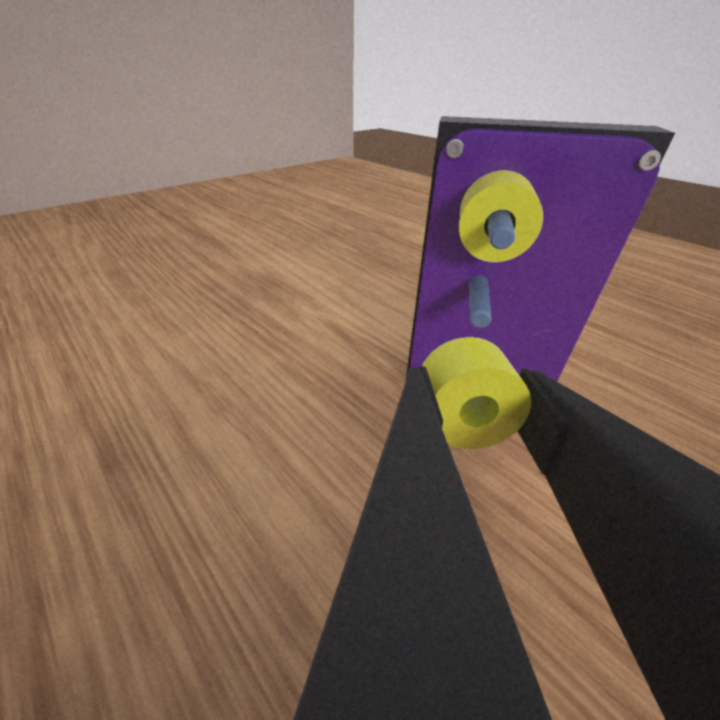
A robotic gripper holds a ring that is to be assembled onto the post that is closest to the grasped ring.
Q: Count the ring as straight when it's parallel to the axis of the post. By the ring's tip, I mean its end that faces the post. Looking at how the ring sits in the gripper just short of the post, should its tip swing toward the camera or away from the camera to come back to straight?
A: Its tip should swing 7° toward the camera.
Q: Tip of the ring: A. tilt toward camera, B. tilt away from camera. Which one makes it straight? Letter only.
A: A
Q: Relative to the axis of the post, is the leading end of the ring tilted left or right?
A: left
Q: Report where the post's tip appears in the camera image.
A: [480, 320]
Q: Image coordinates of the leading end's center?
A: [462, 376]
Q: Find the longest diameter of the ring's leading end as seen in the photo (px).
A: 90
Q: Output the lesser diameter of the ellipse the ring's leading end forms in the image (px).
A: 71
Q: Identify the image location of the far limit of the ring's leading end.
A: [465, 410]
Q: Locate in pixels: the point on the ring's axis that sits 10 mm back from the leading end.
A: [471, 395]
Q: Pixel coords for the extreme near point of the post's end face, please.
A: [480, 313]
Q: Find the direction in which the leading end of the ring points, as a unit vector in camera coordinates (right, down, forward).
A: [-0.01, -0.50, 0.87]
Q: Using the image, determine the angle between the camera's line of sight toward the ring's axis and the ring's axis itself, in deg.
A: 36
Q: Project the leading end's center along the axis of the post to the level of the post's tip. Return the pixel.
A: [463, 319]
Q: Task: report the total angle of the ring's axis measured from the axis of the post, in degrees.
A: 16
